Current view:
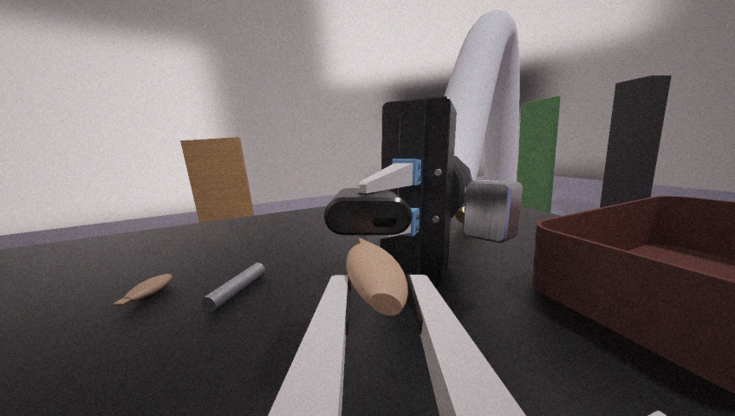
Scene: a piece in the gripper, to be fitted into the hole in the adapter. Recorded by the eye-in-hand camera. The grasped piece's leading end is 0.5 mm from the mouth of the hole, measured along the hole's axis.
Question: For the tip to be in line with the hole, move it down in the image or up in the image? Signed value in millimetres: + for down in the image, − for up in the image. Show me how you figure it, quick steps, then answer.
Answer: Tip at (367, 244), hole at (384, 222)
Gap along the axis ≈ 0.5 mm
Pushed straight in, it lands at (367, 244)
Its miss has a component of 21.8 px down in the image
Scale that way ≈ 2.32 px/mm
Offset = 21.8 / 2.32 = 9.4 mm
=> -9.4

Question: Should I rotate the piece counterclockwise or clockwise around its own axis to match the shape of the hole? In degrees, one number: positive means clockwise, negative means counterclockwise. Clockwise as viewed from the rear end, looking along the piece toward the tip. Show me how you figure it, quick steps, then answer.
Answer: Across its tip, its midline runs from (358, 240) to (376, 249)
Matched to the hole, that would run from (357, 245) to (377, 244)
So it's rolled about 27° clockwise
=> -27

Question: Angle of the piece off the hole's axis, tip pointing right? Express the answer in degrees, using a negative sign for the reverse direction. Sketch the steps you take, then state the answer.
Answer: Tip at (367, 244)
30 mm back along its center line: (376, 274)
If it were straight, that would be at (370, 273)
The difference has a component of 6.4 px right
At about 3.26 px/mm, that's 6.4 / 3.26 = 2.0 mm
Its rear end leans asin(2.0 / 30) = 4° that way, so its tip points left
=> -4

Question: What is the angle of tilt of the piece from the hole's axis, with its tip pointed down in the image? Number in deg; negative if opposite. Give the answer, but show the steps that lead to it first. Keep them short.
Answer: Tip at (367, 244)
30 mm back along its center line: (376, 274)
If it were straight, that would be at (370, 273)
The difference has a component of 1.5 px down in the image
At about 3.09 px/mm, that's 1.5 / 3.09 = 0.5 mm
Its rear end leans asin(0.5 / 30) = 1° that way, so its tip points up in the image
=> -1
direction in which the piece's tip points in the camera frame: [-0.09, -0.17, 0.98]
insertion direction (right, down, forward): [-0.03, -0.15, 0.99]
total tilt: 4 degrees
